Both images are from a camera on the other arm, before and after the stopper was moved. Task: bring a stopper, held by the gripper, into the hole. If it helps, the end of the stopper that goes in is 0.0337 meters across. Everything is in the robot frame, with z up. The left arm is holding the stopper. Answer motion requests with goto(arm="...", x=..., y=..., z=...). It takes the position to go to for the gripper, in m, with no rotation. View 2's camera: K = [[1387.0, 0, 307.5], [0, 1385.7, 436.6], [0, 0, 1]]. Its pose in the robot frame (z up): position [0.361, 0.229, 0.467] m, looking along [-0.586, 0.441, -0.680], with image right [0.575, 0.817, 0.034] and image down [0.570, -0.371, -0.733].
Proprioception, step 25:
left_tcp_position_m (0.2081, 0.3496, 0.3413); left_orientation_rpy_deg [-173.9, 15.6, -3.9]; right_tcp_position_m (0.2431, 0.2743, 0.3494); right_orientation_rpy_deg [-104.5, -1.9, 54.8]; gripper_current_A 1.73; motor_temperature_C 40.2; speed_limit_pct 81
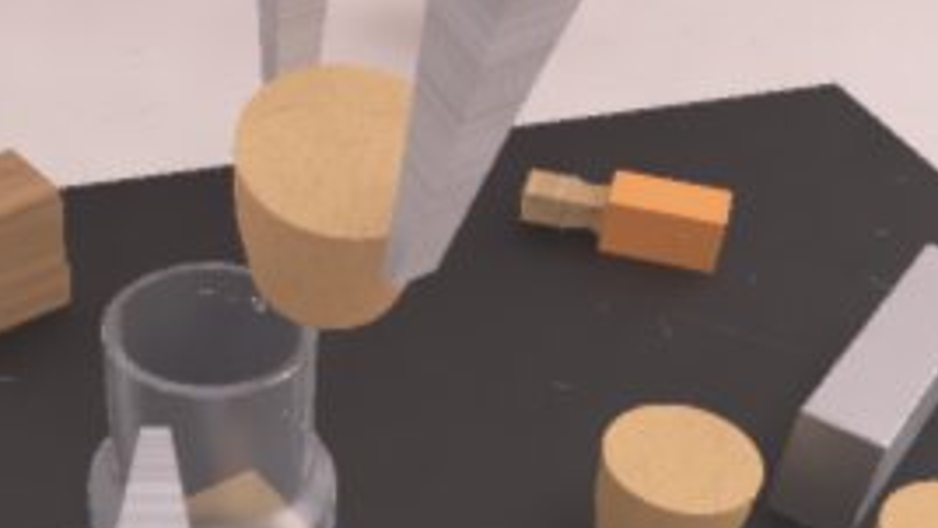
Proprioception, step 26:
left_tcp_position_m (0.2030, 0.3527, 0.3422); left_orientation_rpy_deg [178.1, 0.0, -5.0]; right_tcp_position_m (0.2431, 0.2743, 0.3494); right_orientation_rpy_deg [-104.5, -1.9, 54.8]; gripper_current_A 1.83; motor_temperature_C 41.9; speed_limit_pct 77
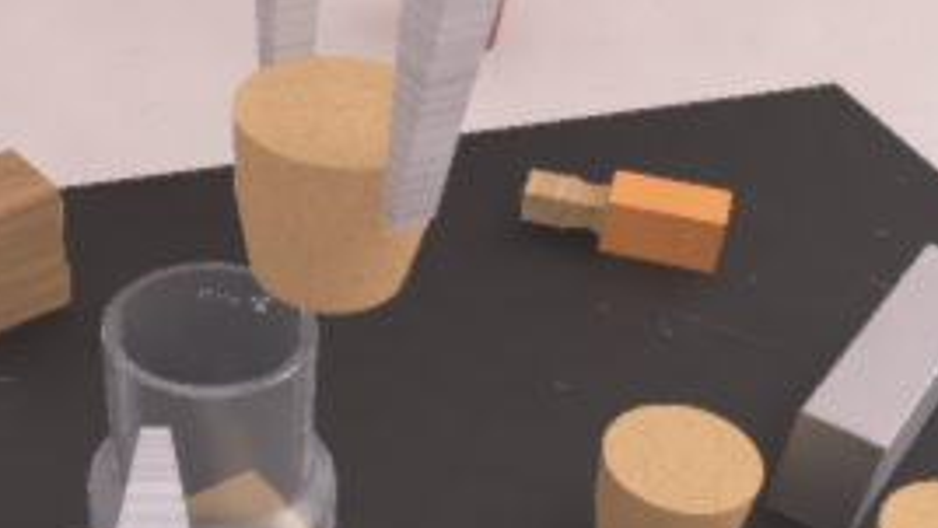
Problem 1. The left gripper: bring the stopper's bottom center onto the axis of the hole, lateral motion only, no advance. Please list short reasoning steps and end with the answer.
Now at (0.2030, 0.3527, 0.3422)
Move by (-0.0096, -0.0187, 0.0000)
x: 0.2030 - 0.0096 = 0.1934
y: 0.3527 - 0.0187 = 0.3340
z: 0.3422 + 0.0000 = 0.3422
Answer: goto(arm="left", x=0.1934, y=0.3340, z=0.3422)
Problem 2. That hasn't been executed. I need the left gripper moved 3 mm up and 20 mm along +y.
goto(arm="left", x=0.2030, y=0.3727, z=0.3452)
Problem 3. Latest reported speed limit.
77%
